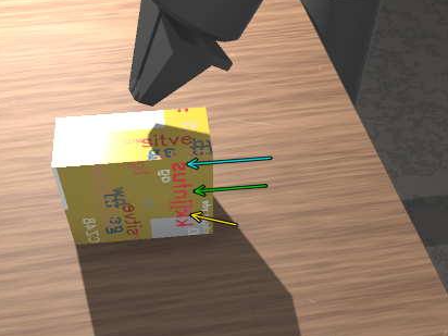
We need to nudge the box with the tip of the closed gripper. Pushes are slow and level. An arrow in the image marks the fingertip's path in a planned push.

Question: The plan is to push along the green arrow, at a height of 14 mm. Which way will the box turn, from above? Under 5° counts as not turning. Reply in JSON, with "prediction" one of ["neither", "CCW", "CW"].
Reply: {"prediction": "neither"}
